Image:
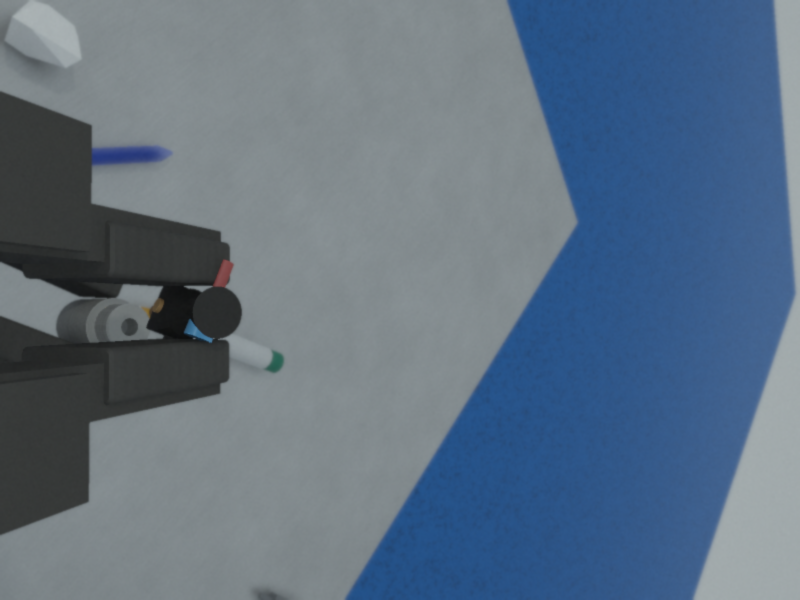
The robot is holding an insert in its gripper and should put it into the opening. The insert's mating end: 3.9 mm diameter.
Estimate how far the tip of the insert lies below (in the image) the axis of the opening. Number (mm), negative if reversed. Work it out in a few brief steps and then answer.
Tip at (157, 312), opening at (129, 327)
Gap along the axis ≈ 17.0 mm
Pushed straight in, it lands at (119, 312)
Its miss has a component of 14.3 px up in the image
Scale that way ≈ 4.05 px/mm
Offset = 14.3 / 4.05 = 3.5 mm
Answer: -3.5
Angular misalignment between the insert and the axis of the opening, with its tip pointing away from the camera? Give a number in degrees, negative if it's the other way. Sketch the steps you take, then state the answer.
If it were straight, the insert would be seen about 30° from end-on
It's seen about 21° from end-on
Its back end leans 30 - 21 = 9° toward the camera, so its tip points away from the camera
Answer: 9
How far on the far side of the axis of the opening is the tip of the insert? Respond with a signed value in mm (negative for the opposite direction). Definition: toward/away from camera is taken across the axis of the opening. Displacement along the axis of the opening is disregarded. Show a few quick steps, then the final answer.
Tip at (157, 312), opening at (129, 327)
Gap along the axis ≈ 17.0 mm
Pushed straight in, it lands at (119, 312)
Its miss has a component of 10.5 px toward the camera
Scale that way ≈ 3.88 px/mm
Offset = 10.5 / 3.88 = 2.7 mm
Answer: -2.7
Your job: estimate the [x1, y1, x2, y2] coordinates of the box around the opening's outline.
[121, 318, 138, 335]
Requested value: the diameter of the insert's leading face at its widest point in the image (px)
17 px
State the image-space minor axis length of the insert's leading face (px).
17 px
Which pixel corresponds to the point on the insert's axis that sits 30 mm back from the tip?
(216, 312)
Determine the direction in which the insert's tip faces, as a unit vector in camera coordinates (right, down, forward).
[-0.66, 0.01, 0.75]
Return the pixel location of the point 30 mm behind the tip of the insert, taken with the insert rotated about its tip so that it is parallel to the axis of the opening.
(238, 312)
